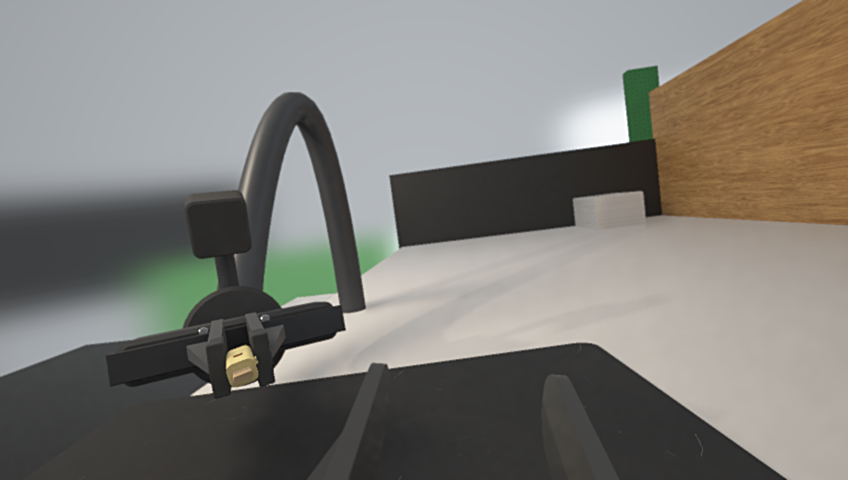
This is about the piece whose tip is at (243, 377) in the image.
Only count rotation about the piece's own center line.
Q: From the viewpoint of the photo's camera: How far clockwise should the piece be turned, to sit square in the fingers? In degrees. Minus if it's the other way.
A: +8

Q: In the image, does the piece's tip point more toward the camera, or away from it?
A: toward

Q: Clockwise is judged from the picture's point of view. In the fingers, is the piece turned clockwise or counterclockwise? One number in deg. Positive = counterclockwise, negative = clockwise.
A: +8

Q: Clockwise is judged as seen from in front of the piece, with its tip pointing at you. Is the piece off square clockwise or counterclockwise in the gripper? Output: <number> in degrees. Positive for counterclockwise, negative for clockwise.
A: +8
